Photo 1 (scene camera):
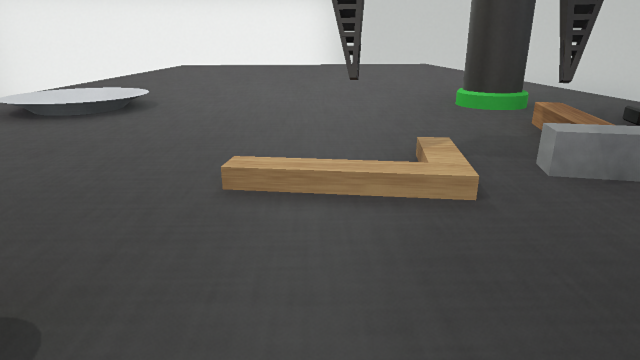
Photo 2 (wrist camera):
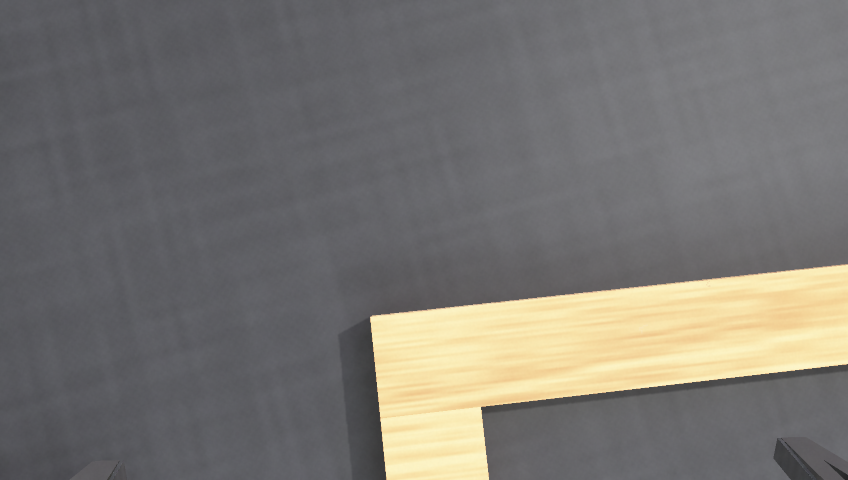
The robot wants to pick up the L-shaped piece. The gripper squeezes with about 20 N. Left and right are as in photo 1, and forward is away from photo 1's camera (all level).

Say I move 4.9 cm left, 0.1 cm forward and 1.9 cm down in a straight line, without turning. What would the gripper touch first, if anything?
Nothing
